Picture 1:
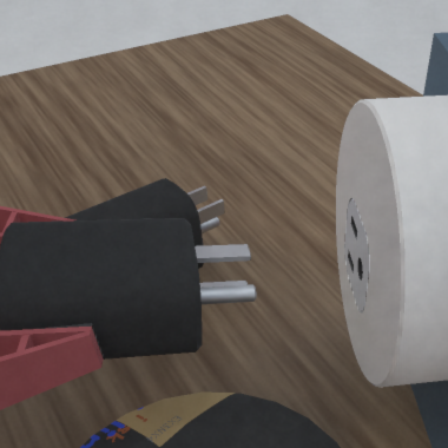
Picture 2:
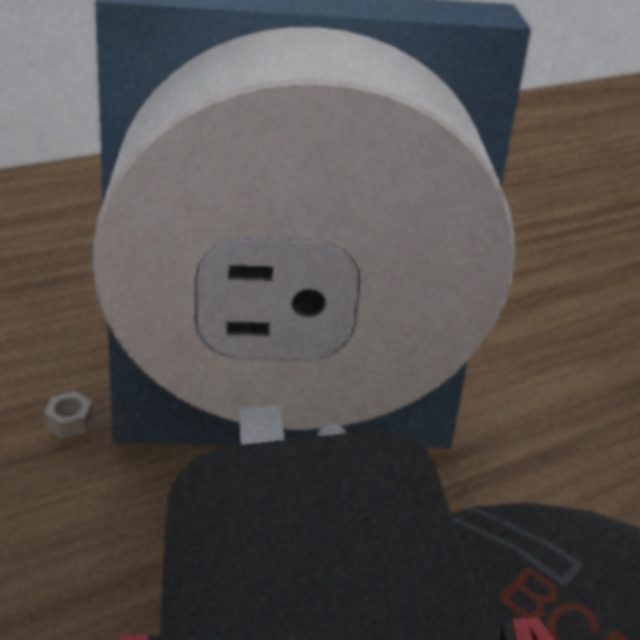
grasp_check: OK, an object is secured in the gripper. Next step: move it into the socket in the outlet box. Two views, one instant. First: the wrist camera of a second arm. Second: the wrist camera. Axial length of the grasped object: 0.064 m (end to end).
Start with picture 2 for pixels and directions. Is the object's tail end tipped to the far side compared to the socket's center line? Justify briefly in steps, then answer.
Tip at [294, 438]
30 mm back along its center line: [315, 590]
If it were straight, that would be at [298, 607]
The difference has a component of 14.4 px to the near side
At about 5.1 px/mm, that's 14.4 / 5.1 = 2.8 mm
Its tail end leans asin(2.8 / 30) = 5° that way, so its tip points to the far side
Answer: no

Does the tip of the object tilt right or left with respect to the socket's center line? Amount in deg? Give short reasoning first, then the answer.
Tip at [294, 438]
30 mm back along its center line: [315, 590]
If it were straight, that would be at [298, 607]
The difference has a component of 16.4 px right
At about 7.72 px/mm, that's 16.4 / 7.72 = 2.1 mm
Its tail end leans asin(2.1 / 30) = 4° that way, so its tip points left
Answer: 4° left

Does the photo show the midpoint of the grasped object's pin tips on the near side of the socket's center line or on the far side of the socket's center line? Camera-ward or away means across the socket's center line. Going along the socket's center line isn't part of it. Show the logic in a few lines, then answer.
Picture 2: tip at [294, 438], socket at [277, 302]
Picture 1: tip at [251, 280], socket at [355, 255]
Let g be the gap along the axis, d the offset away from picture 2's camera, and s the offset to the right in picture 2
s ≈ 2.6 mm
In picture 2 it looks 21.5 mm out along the axis: 0.59 g + 0.8 d - 0.01 s = 21.5
In picture 1 it looks 30.2 mm out along the axis: 0.98 g + 0.12 d - 0.17 s = 30.2
Solving: g = 30.7 mm, d = 4.2 mm
Answer: far side

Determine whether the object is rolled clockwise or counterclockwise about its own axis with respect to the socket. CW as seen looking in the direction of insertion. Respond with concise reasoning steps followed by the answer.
Across its tip, its midline runs from [242, 444] to [345, 433]
Matched to the socket, that would run from [242, 440] to [345, 437]
So it's rolled about 6° counterclockwise
Answer: counterclockwise

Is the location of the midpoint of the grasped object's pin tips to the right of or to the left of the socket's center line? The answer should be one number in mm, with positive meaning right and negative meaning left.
2.6

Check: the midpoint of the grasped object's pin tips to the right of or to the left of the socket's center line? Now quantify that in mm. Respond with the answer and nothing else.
2.6 mm right
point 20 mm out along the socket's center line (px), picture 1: [287, 261]
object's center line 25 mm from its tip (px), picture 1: [162, 285]
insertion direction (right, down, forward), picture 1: [0.99, -0.10, 0.12]
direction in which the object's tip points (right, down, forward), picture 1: [0.97, -0.08, 0.23]
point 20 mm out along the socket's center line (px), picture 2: [277, 374]
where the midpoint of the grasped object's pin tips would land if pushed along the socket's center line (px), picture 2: [291, 318]
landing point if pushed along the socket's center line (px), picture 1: [356, 272]
